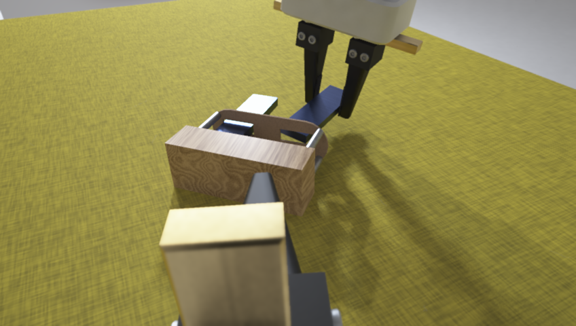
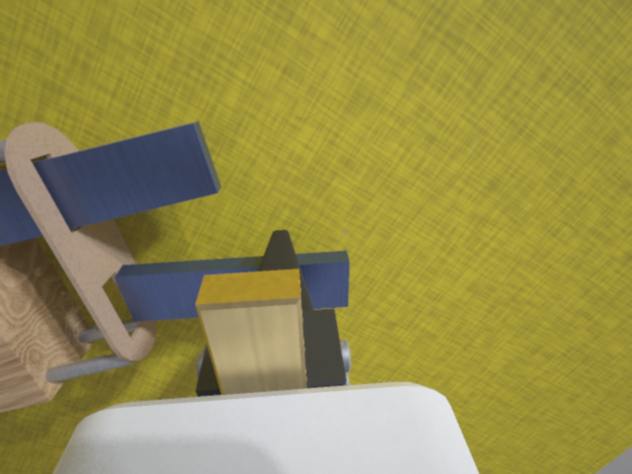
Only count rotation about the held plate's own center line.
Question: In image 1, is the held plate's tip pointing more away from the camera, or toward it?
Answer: toward
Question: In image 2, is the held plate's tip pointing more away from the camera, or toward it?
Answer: away
